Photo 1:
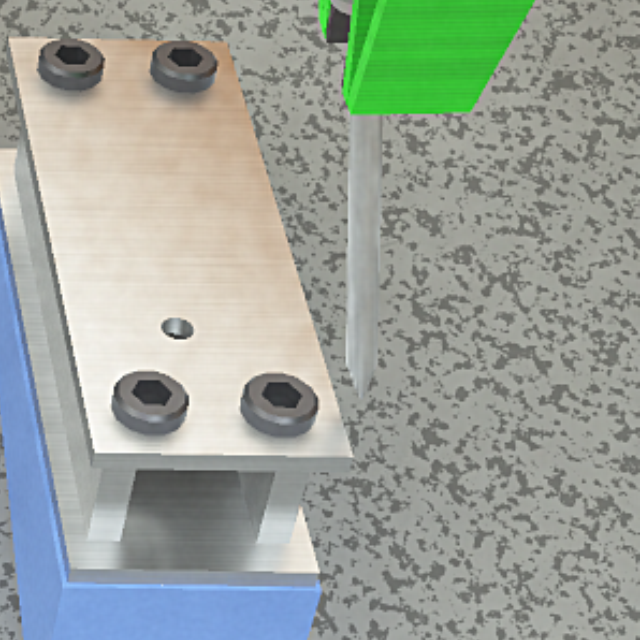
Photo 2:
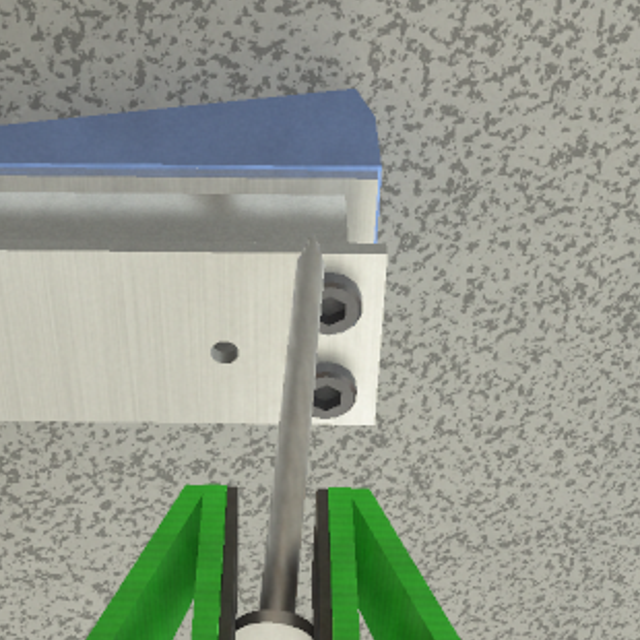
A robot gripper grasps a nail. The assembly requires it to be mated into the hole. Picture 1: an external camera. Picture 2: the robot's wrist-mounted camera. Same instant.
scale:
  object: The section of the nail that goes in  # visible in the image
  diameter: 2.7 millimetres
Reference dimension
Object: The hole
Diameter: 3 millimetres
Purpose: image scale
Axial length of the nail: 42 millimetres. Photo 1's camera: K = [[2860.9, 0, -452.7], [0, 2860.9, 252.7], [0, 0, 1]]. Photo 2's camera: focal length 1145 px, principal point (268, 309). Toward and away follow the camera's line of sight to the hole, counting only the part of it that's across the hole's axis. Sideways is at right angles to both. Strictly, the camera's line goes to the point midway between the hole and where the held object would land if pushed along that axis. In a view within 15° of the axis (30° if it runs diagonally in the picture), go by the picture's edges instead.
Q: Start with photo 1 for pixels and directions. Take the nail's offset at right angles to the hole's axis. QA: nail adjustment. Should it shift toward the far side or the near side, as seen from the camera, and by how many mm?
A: Far side, 3.2 mm
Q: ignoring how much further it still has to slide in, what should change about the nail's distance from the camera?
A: make it farther
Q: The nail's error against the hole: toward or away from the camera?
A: Toward
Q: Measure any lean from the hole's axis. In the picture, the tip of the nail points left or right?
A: right
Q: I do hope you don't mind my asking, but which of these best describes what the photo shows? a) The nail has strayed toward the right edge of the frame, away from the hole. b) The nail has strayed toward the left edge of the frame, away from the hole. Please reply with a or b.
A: a
